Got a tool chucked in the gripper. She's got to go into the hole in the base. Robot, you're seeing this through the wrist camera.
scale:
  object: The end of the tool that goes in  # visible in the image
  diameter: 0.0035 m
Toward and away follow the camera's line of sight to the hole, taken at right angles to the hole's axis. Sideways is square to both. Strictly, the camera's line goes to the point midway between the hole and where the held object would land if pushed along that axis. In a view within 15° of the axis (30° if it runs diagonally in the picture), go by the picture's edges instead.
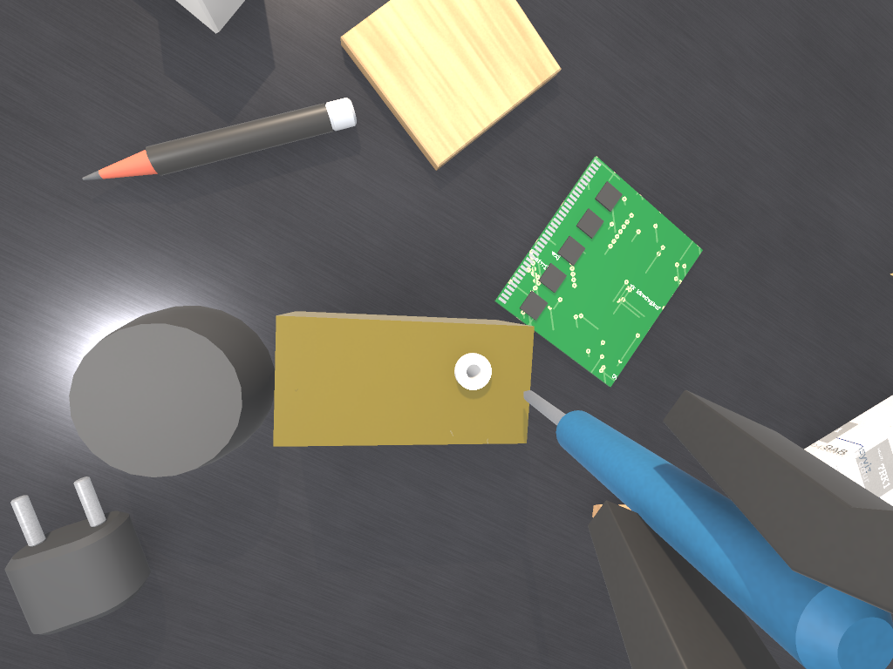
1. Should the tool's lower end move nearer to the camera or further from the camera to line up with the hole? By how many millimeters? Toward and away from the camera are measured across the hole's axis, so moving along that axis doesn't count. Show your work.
Leading end at (524, 392), hole at (473, 371)
Gap along the axis ≈ 1.9 mm
Pushed straight in, it lands at (522, 391)
Its miss has a component of 51.2 px further from the camera
Scale that way ≈ 2.97 px/mm
Offset = 51.2 / 2.97 = 17.2 mm
So: Nearer, 17.2 mm
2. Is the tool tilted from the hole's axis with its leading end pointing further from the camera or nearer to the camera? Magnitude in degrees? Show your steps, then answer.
If it were straight, the tool would be seen about 24° from end-on
It's seen about 20° from end-on
Its rear end leans 24 - 20 = 4° nearer to the camera, so its leading end points further from the camera
So: Further, 4 deg
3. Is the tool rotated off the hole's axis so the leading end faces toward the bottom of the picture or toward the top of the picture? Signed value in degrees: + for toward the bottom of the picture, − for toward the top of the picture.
-2
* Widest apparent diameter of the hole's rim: 15 px
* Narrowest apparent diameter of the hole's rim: 14 px
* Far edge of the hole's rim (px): (480, 375)
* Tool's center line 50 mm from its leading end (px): (592, 443)
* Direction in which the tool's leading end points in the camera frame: [-0.11, -0.08, 0.99]
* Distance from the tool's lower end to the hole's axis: 17.4 mm
